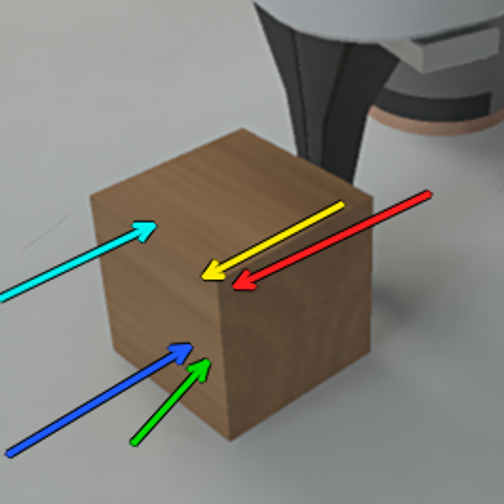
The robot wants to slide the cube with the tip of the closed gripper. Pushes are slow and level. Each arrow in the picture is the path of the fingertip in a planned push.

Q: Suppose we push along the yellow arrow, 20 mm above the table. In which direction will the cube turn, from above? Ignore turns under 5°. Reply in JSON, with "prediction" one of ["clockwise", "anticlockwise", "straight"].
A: {"prediction": "anticlockwise"}
